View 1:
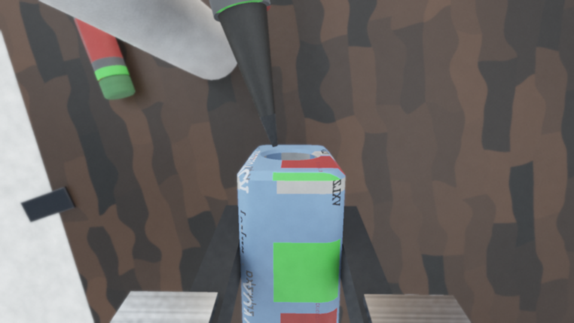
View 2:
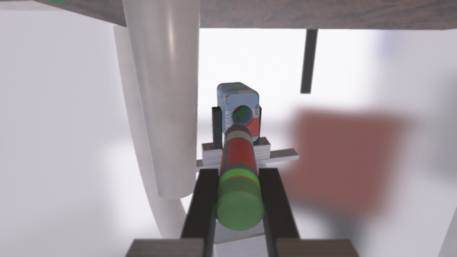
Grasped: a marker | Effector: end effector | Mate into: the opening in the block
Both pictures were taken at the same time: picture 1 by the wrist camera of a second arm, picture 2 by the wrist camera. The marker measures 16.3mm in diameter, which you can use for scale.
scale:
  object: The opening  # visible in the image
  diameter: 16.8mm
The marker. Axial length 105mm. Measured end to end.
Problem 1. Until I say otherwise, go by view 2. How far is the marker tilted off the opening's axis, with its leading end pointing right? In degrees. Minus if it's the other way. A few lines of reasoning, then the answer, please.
Leading end at (237, 117)
50 mm back along its center line: (238, 144)
If it were straight, that would be at (258, 143)
The difference has a component of 19.8 px left
At about 1.74 px/mm, that's 19.8 / 1.74 = 11.4 mm
Its tail end leans asin(11.4 / 50) = 13° that way, so its leading end points right
Answer: +13
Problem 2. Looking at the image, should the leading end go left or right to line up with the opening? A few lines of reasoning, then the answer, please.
Leading end at (237, 117), opening at (242, 116)
Gap along the axis ≈ 2.4 mm
Pushed straight in, it lands at (236, 116)
Its miss has a component of 6.0 px left
Scale that way ≈ 1.26 px/mm
Offset = 6.0 / 1.26 = 4.8 mm
Answer: Right
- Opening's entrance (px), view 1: (290, 154)
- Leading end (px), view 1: (275, 146)
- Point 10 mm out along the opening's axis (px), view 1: (290, 121)
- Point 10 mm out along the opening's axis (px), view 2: (246, 120)
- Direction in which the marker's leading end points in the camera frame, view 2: [0.03, -0.35, 0.94]
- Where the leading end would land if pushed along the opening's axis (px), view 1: (275, 153)
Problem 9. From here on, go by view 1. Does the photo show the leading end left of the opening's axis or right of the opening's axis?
Left
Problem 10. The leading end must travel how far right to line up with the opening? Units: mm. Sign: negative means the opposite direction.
+4.8
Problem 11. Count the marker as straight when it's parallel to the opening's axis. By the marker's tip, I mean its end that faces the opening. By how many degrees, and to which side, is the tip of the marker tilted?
13° to the right
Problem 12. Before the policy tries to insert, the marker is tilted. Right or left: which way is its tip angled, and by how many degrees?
Right, 13 degrees
